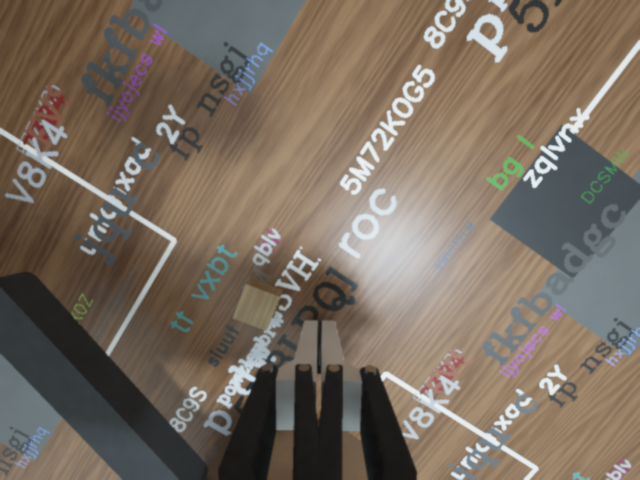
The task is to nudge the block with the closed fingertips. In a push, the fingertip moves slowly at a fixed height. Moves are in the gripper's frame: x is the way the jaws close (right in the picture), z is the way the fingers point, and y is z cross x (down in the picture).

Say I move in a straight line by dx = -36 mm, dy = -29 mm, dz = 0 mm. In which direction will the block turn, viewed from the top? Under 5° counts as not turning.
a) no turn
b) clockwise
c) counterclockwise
c

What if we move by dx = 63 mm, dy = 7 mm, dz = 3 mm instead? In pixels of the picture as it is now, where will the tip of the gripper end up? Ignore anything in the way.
(419, 347)
